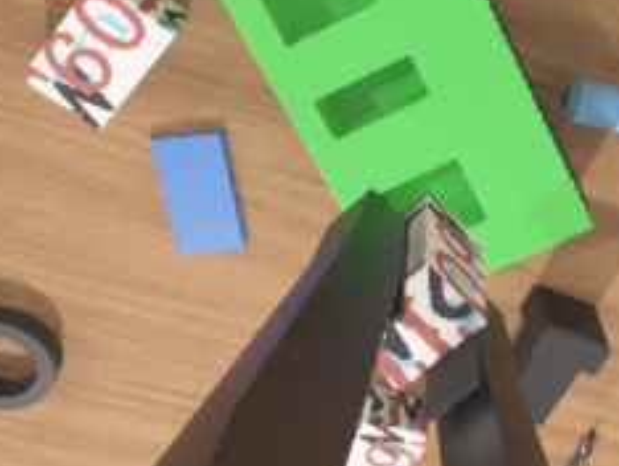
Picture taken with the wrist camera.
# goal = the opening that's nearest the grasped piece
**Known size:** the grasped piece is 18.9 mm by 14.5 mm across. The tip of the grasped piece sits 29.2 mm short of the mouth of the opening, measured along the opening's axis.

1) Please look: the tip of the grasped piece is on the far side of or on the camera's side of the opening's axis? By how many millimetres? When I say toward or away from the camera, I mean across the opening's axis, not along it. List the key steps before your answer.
Tip at x=418, y=247, opening at x=430, y=208
Gap along the axis ≈ 29.2 mm
Pushed straight in, it lands at x=422, y=191
Its miss has a component of 16.4 px towards the camera
Scale that way ≈ 4.16 px/mm
Offset = 16.4 / 4.16 = 3.9 mm
Final answer: 3.9 mm to the camera's side
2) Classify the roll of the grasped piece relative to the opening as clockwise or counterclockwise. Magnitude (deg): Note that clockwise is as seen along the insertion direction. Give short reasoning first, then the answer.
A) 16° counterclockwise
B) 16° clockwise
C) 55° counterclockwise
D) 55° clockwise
Across its tip, its midline runs from x=394, y=223 to x=441, y=270
Matched to the opening, that would run from x=402, y=218 to x=433, y=275
So it's rolled about 16° counterclockwise
Final answer: A
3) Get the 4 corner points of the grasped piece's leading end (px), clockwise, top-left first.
x=360, y=252, x=428, y=194, x=475, y=242, x=408, y=298
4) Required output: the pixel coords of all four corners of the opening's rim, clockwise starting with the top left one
x=372, y=196, x=456, y=157, x=488, y=220, x=405, y=256
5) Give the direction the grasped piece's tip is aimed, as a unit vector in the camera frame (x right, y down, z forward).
[0.02, -0.35, 0.94]
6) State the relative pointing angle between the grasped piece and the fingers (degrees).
3
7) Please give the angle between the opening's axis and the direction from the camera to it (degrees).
23
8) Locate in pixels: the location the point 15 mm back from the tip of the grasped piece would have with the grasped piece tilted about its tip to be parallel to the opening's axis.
x=415, y=284
